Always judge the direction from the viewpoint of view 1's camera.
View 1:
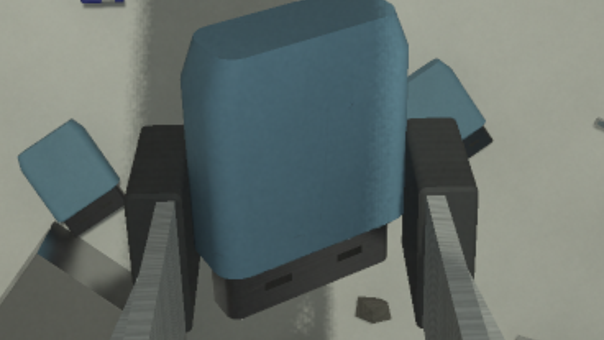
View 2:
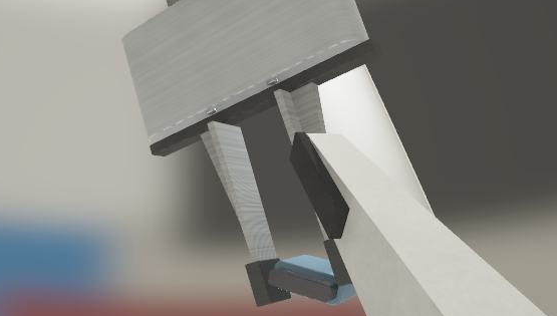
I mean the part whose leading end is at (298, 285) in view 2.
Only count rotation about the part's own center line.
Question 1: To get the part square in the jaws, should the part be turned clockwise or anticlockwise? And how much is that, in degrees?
Clockwise, 30°

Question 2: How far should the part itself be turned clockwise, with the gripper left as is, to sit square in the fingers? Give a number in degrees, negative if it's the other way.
+30
